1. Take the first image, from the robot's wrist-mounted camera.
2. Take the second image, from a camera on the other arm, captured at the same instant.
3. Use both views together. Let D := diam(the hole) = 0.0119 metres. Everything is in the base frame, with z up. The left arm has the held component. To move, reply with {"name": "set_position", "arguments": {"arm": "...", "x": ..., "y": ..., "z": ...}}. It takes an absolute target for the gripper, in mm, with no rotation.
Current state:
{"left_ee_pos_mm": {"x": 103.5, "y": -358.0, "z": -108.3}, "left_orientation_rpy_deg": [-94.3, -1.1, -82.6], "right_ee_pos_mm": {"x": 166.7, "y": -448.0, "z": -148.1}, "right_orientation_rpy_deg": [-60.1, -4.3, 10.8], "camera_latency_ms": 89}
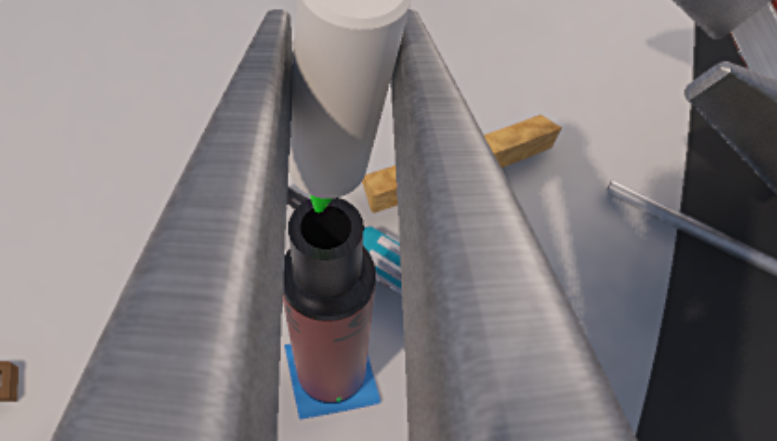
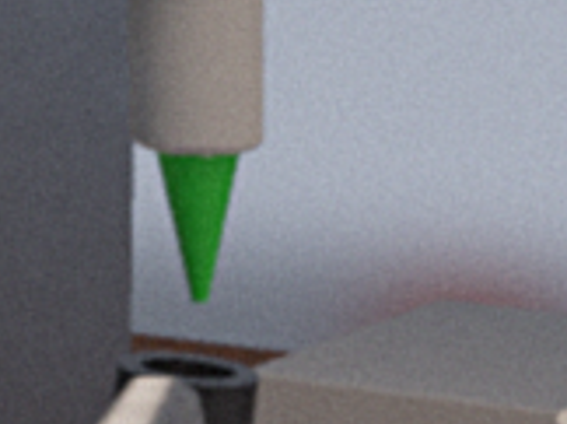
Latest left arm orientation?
[-94.3, -1.1, -82.6]
